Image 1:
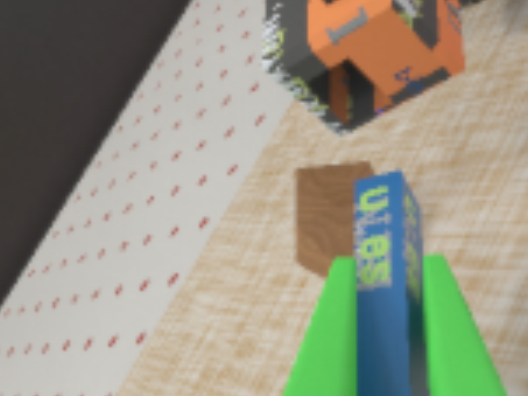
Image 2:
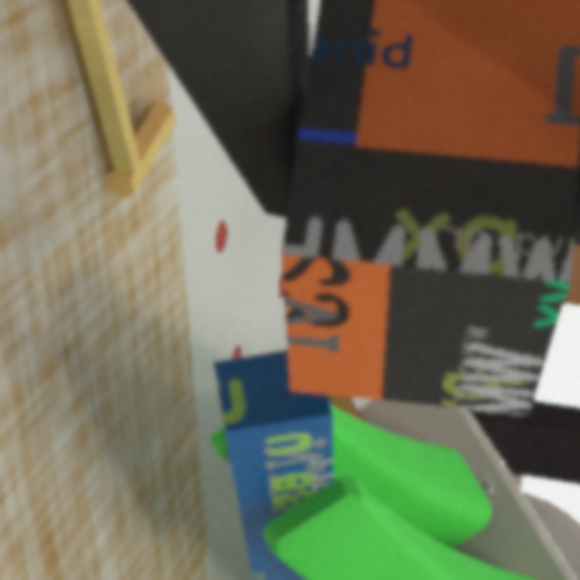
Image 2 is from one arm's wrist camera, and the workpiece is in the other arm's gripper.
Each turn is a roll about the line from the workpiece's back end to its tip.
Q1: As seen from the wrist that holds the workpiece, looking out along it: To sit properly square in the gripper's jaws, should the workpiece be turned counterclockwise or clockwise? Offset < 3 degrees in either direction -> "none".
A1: clockwise
